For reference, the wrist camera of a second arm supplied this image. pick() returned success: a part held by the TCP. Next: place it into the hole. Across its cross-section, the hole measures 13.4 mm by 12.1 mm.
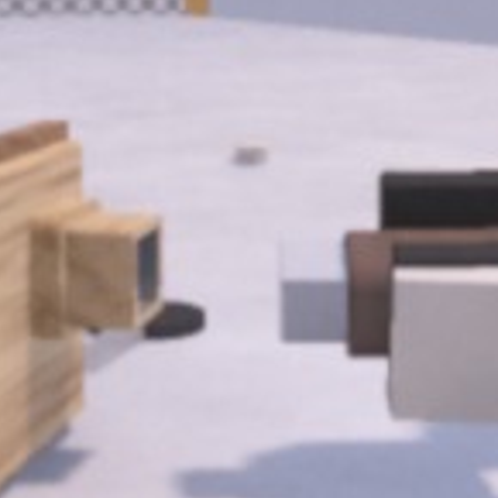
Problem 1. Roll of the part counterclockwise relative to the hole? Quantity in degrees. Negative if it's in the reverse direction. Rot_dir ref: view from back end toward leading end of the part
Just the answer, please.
17
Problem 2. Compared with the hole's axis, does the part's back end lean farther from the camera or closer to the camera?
Farther
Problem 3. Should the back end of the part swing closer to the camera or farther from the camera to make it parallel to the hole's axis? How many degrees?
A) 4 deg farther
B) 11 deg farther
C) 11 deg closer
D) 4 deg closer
C
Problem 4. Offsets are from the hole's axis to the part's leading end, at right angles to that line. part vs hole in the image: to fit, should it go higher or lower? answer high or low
high
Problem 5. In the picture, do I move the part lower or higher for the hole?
Move it higher in the picture.
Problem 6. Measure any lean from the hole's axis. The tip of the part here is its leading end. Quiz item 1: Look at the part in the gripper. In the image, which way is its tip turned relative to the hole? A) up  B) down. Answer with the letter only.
B
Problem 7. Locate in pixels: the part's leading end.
(280, 293)
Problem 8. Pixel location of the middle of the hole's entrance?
(148, 271)
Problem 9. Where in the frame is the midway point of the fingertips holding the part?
(384, 288)
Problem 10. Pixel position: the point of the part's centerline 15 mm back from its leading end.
(381, 293)
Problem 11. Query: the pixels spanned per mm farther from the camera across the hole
1.7
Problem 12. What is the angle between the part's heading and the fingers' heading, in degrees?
0 deg
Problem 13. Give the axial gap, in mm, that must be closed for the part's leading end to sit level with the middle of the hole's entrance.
21.1 mm
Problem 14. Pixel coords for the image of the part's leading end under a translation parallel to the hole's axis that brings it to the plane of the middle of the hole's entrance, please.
(144, 286)
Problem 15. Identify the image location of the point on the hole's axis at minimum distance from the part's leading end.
(283, 277)
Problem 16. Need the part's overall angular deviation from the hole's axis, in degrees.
11 deg
